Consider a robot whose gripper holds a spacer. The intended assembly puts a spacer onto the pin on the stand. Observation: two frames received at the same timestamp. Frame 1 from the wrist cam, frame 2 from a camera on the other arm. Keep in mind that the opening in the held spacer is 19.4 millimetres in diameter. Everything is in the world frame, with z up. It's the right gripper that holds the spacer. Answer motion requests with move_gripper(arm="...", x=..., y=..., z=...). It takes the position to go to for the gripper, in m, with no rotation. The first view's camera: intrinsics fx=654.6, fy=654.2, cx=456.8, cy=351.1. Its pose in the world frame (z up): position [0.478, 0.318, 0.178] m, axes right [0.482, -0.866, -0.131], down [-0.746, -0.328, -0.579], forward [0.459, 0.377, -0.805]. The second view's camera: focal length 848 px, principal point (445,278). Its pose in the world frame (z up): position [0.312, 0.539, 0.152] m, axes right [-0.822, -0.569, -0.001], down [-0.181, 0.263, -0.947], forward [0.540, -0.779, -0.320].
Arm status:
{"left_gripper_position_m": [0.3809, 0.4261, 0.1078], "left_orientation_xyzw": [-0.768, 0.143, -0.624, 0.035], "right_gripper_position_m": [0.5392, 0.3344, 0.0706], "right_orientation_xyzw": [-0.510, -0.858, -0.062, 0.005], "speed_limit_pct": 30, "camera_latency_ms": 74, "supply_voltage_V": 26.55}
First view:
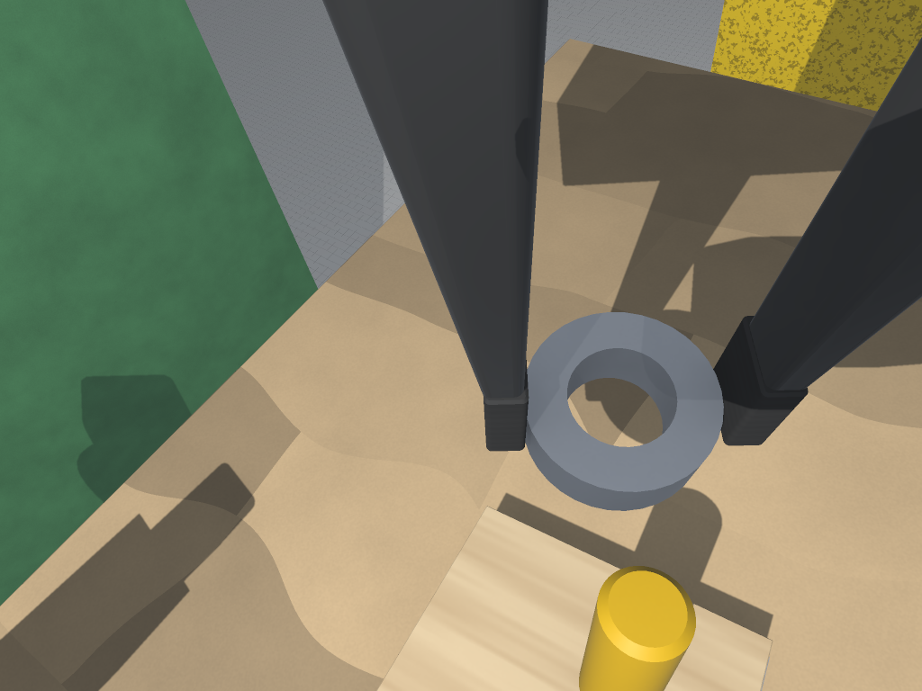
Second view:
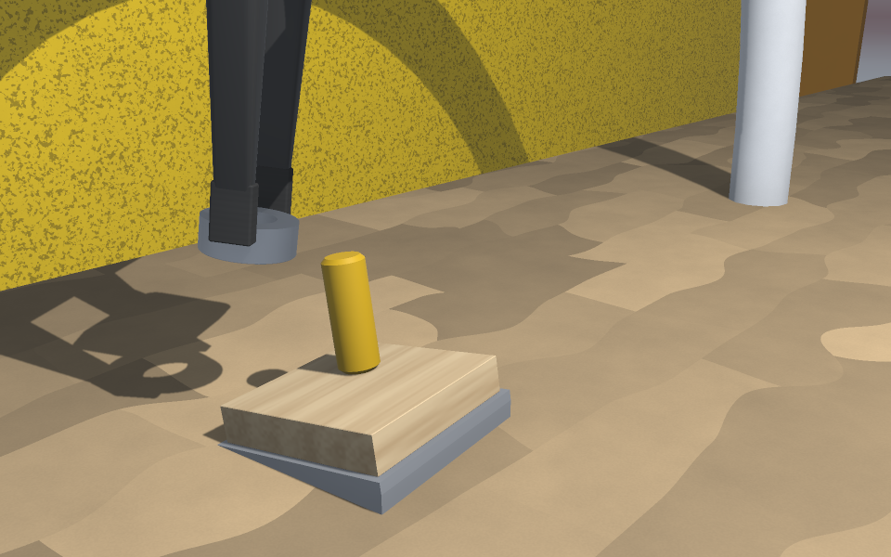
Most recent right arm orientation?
[-0.510, -0.858, -0.062, 0.005]

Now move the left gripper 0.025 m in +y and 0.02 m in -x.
move_gripper(arm="left", x=0.3609, y=0.4511, z=0.1078)
